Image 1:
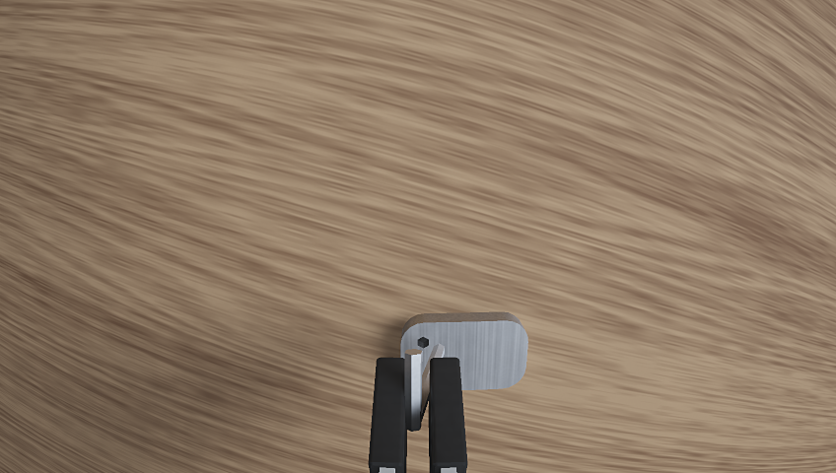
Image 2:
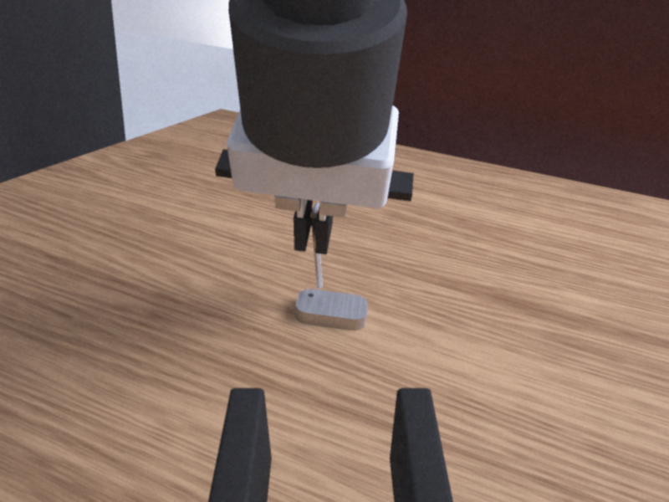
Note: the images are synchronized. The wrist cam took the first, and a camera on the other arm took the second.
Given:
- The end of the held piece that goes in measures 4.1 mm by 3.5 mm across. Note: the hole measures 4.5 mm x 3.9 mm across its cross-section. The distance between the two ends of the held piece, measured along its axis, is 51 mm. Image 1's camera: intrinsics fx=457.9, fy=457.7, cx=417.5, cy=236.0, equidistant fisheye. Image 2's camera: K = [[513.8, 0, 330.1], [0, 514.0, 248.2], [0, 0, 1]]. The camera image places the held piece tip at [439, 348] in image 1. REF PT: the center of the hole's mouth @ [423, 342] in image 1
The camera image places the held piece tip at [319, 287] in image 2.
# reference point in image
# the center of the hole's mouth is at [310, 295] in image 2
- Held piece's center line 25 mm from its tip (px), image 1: [428, 379]
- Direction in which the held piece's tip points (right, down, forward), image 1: [0.17, -0.11, 0.98]
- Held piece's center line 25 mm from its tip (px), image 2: [316, 250]
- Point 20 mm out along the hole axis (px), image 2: [313, 268]
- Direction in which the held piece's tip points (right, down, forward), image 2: [0.07, 0.92, 0.38]
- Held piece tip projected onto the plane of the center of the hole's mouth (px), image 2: [319, 295]
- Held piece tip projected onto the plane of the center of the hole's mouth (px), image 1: [438, 340]

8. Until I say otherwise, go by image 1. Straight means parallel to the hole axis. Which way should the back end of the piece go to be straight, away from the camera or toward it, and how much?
Away from the camera, 6 degrees.

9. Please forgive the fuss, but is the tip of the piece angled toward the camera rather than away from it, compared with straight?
No

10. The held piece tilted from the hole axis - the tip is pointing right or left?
Right

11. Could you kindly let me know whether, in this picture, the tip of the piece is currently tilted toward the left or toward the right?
The tip is tilted toward the right.

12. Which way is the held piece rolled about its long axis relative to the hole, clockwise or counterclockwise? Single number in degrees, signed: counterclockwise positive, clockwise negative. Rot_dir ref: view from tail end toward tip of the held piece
-1
